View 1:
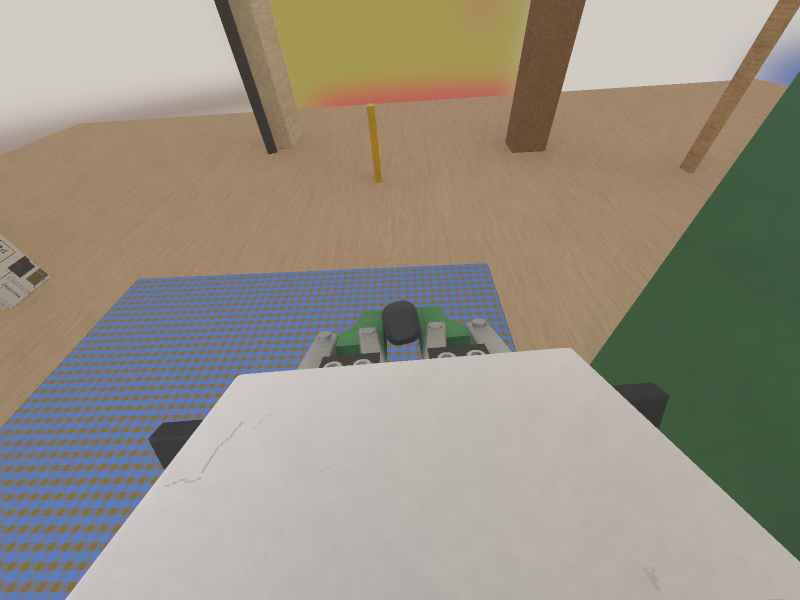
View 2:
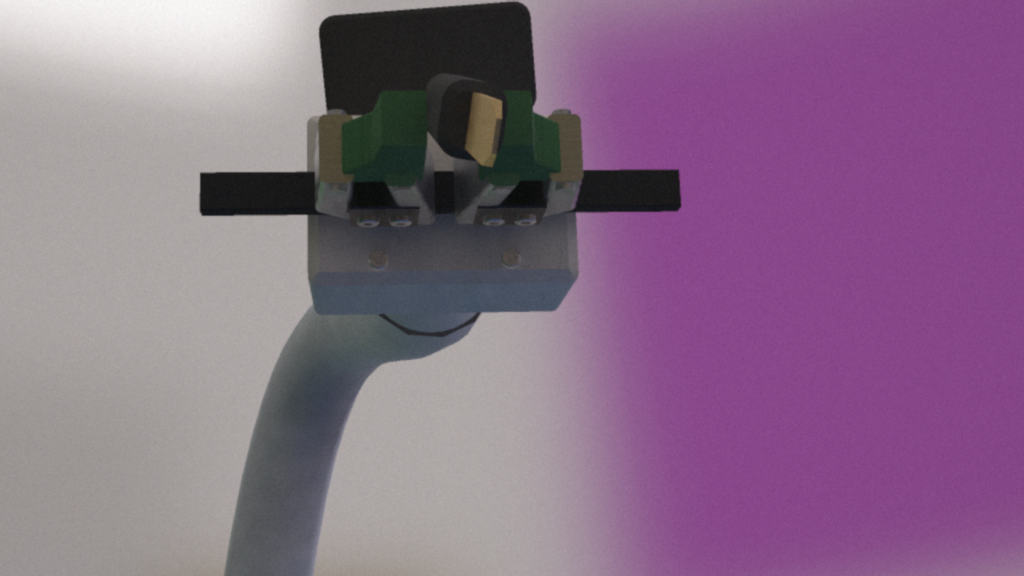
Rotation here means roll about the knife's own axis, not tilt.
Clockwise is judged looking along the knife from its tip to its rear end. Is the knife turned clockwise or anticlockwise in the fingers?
clockwise

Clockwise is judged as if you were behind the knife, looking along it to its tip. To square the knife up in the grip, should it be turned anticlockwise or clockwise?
clockwise

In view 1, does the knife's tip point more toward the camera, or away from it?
away

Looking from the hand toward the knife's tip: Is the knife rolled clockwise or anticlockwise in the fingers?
anticlockwise

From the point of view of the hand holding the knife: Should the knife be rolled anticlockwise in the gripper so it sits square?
no
